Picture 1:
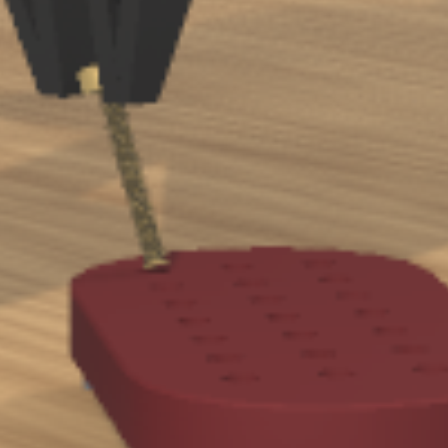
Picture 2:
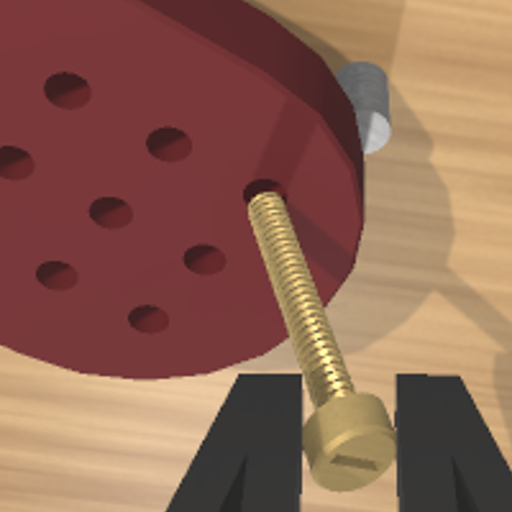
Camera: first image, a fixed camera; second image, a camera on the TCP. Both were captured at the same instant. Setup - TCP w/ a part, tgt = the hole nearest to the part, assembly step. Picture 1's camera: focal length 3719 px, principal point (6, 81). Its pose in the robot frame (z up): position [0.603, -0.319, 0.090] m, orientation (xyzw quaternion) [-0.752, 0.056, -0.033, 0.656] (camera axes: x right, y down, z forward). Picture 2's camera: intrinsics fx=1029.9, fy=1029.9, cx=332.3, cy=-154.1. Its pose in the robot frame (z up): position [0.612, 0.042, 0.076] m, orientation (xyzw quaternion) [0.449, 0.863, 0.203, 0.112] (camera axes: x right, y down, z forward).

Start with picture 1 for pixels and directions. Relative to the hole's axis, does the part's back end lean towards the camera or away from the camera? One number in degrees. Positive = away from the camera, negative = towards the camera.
13
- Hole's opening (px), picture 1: (153, 270)
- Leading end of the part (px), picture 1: (156, 265)
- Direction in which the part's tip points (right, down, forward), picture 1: [0.26, 0.96, -0.09]
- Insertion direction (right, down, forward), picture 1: [0.02, 0.99, 0.14]
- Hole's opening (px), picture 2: (265, 195)
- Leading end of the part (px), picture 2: (264, 205)
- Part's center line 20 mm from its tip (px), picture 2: (343, 425)
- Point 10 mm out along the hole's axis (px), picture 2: (255, 300)
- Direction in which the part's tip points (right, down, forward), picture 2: [-0.31, -0.40, 0.86]
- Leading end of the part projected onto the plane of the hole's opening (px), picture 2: (265, 199)
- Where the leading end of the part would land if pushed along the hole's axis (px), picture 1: (156, 270)
